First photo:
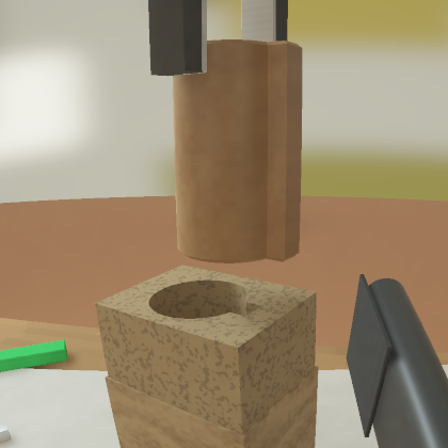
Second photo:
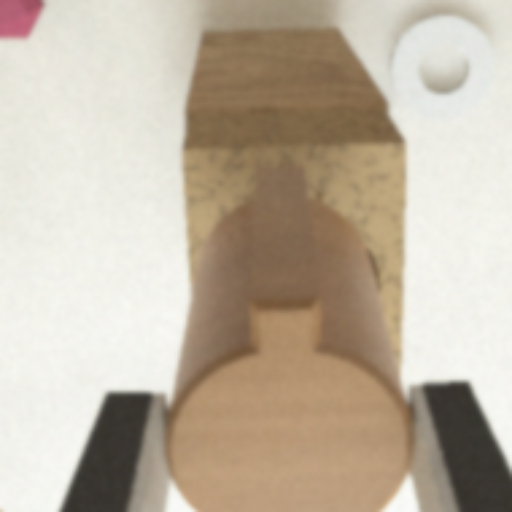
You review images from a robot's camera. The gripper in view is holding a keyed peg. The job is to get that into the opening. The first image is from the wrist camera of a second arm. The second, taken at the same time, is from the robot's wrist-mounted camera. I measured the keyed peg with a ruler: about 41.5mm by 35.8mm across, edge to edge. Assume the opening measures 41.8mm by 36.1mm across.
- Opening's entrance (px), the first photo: (198, 297)
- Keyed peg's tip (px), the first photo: (230, 248)
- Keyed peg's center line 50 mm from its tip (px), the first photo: (229, 98)
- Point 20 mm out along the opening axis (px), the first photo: (194, 243)
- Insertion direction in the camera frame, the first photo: [0.04, 0.93, 0.36]
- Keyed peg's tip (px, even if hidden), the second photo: (283, 276)
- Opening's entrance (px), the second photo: (302, 290)
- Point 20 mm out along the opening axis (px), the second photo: (308, 330)
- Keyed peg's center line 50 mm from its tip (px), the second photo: (287, 396)
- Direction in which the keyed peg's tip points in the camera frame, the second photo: [-0.02, -0.29, 0.96]
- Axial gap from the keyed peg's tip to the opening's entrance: 18.6 mm
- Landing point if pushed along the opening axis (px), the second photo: (279, 242)
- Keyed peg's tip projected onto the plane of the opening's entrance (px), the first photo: (233, 299)
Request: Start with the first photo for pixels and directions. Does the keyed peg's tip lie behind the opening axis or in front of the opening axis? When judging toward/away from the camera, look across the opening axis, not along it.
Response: In front
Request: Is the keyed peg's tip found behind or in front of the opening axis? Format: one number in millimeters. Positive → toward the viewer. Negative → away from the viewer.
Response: 3.9
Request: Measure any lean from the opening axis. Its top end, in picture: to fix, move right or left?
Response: left
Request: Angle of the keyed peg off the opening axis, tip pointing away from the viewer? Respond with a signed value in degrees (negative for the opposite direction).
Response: -1
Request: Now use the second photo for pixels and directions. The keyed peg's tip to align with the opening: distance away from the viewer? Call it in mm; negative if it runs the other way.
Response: 12.4
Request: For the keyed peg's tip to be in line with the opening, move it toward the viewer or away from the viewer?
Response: Away
